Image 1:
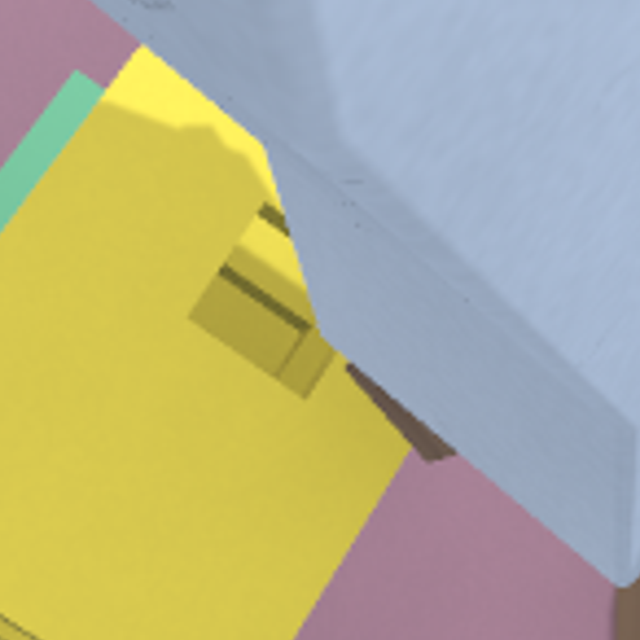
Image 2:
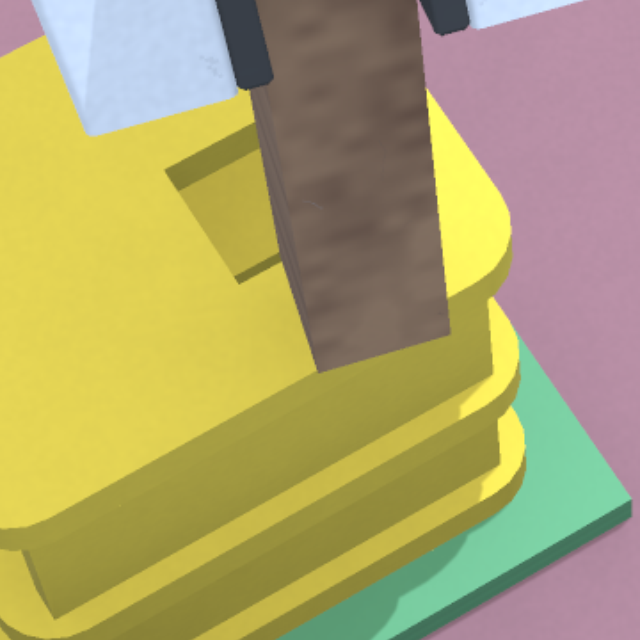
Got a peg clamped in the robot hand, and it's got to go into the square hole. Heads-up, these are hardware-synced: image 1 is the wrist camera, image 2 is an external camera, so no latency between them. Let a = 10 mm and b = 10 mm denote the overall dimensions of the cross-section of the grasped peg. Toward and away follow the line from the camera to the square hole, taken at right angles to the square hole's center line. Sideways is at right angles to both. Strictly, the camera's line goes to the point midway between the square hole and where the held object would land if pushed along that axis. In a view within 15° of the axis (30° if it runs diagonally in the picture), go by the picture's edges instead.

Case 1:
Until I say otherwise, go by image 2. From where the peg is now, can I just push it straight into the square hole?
No. Turn the peg 14.0° anticlockwise, as seen from its rear end. Shift the peg 5.7 mm to the left and 11.1 mm away from the viewer. Then push it straight in.
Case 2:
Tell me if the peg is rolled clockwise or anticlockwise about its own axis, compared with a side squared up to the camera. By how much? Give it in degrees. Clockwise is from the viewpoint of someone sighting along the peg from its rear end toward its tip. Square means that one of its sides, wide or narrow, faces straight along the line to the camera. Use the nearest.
9.1° anticlockwise
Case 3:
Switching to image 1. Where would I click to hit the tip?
(429,373)
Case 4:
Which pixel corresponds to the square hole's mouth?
(285,300)
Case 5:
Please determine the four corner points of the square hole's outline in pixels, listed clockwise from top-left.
(265,201), (381,284), (306,400), (186,317)
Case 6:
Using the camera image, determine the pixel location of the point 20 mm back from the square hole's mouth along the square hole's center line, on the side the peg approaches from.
(357,251)
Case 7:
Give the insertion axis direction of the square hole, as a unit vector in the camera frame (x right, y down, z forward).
[-0.34, 0.20, 0.92]
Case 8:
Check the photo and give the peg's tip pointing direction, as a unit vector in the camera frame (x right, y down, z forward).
[-0.34, 0.20, 0.92]
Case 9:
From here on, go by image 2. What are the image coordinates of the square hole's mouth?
(268,191)
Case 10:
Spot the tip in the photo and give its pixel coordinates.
(365,295)
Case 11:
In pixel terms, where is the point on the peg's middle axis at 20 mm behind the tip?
(345,161)
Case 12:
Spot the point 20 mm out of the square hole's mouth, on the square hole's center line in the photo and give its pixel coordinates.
(242,52)
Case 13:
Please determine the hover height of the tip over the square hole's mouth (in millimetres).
2.1
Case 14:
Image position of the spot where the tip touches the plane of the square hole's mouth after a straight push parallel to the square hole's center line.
(367,309)
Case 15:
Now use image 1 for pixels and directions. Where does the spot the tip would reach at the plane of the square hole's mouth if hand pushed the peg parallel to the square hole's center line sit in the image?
(420,377)
